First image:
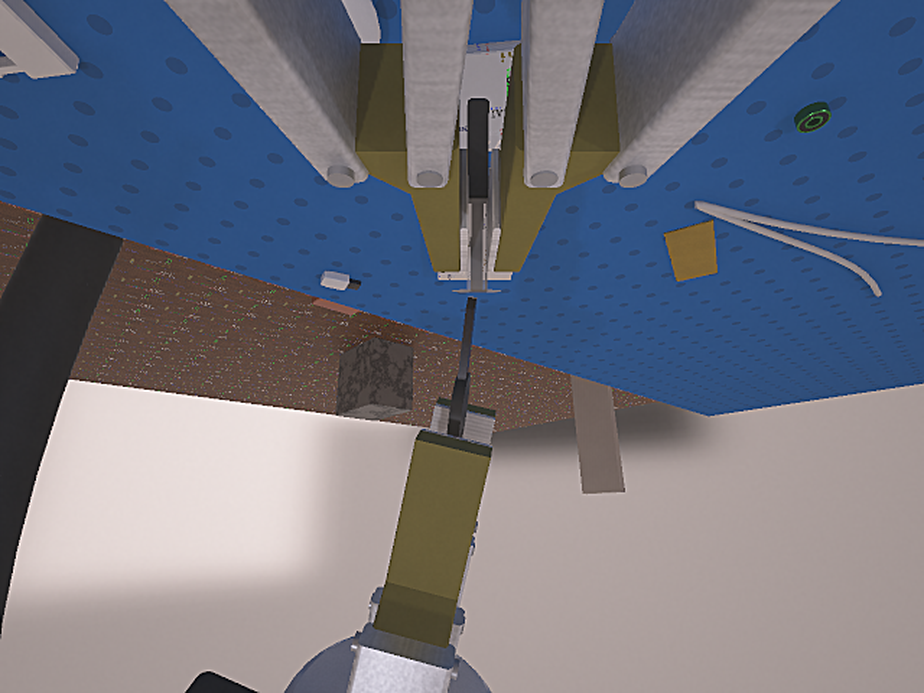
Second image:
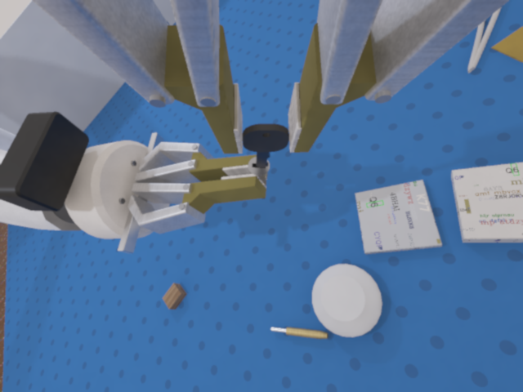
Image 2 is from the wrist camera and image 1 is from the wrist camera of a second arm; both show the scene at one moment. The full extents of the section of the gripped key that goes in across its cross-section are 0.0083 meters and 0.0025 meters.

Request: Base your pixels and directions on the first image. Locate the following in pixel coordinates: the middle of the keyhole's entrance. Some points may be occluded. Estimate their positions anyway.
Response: [476, 290]

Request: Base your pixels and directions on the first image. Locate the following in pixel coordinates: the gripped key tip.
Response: [472, 297]

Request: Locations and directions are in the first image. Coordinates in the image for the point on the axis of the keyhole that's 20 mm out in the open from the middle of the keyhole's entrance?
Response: [476, 359]

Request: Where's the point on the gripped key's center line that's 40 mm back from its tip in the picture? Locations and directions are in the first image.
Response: [457, 425]

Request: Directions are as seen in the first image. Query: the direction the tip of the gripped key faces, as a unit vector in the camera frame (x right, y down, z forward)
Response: [0.12, -0.97, -0.21]

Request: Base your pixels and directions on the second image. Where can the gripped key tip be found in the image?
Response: [262, 166]

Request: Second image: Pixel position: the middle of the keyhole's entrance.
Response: [258, 165]

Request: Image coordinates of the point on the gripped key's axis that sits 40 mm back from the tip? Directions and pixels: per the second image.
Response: [266, 134]

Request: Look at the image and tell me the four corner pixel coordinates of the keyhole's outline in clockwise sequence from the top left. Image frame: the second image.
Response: [252, 163], [265, 164], [265, 168], [251, 167]

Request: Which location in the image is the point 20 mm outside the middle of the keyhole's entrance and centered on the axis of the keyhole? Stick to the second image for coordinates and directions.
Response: [259, 148]

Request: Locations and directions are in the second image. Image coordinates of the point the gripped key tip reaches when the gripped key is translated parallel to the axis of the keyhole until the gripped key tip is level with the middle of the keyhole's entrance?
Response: [262, 167]

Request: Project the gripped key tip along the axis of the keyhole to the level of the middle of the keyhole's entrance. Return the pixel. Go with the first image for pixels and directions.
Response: [472, 290]

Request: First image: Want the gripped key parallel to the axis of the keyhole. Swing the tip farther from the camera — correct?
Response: Yes

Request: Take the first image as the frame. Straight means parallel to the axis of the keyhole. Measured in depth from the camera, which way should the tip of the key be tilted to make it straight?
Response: Away from the camera

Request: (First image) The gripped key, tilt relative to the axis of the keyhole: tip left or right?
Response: Right

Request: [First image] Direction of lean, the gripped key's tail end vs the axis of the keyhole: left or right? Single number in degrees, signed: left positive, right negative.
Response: +7

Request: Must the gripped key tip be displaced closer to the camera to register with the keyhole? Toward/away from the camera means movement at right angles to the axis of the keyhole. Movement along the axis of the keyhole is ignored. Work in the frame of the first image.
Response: Yes

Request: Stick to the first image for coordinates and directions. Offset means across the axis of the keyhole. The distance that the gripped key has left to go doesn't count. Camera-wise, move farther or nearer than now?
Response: Nearer

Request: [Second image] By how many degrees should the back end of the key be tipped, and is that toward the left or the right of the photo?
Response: 2°, toward the left.
